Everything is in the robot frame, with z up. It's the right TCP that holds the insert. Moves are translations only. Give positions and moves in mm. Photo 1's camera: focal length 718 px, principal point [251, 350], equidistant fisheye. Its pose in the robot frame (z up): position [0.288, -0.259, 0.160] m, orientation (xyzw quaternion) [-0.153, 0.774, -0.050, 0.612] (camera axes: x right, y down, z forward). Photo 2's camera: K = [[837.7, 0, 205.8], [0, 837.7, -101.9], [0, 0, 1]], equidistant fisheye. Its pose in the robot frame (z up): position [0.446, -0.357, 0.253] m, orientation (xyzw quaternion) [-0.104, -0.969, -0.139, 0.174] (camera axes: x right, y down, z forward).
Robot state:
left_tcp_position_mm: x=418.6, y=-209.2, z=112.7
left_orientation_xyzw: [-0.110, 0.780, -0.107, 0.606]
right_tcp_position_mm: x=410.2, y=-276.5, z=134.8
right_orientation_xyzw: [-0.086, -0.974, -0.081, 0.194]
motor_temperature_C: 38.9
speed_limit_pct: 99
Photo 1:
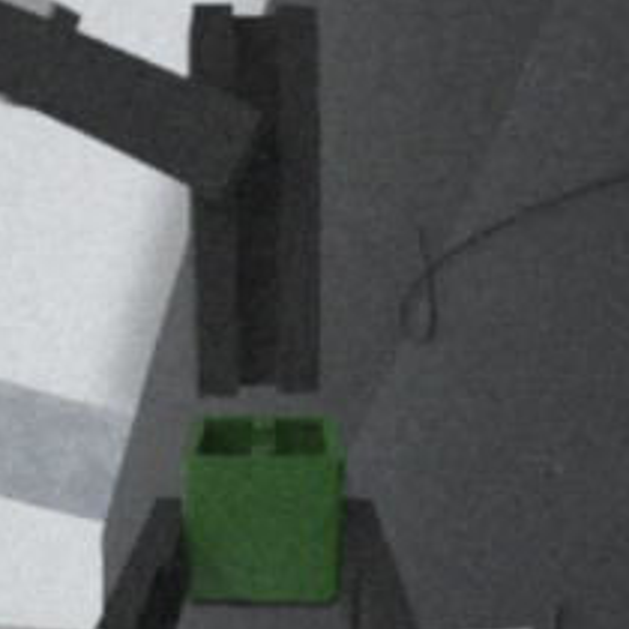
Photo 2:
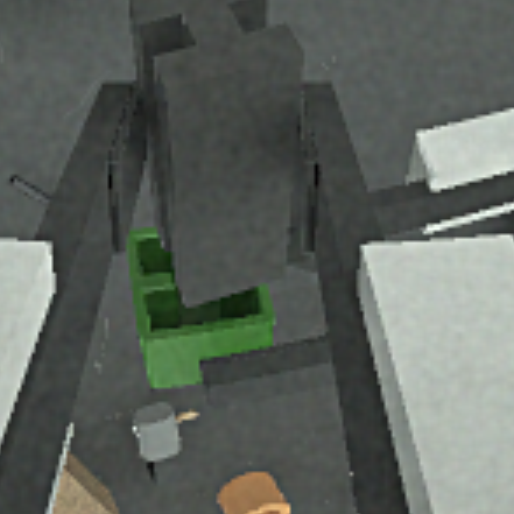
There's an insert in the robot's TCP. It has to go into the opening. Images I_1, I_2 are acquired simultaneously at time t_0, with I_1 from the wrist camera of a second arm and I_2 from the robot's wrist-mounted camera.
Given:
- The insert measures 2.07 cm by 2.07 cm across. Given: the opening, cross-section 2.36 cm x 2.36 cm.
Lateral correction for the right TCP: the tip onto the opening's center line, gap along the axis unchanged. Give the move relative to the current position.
x=3.9, y=-1.0, z=-3.0

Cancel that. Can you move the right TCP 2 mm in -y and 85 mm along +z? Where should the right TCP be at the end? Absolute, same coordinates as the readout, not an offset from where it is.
x=410.2, y=-278.5, z=219.8
